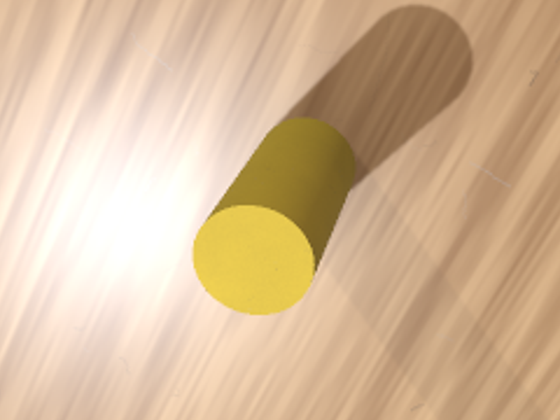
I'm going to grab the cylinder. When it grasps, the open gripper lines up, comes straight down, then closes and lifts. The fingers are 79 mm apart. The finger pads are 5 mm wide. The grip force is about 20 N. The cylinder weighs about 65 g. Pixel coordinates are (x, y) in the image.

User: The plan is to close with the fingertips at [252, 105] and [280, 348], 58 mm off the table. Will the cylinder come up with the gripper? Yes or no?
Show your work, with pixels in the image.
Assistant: Way in: clear.
The fingers overlap it by 22 mm from their tips.
Width at the pads: 33 mm
Once gripped, the pads press on it head-on.
Weight: about 65 g
Center of mass: [283, 207], 1 mm horizontally from the middle of where it's gripped
The pads can hold that.
Answer: Yes
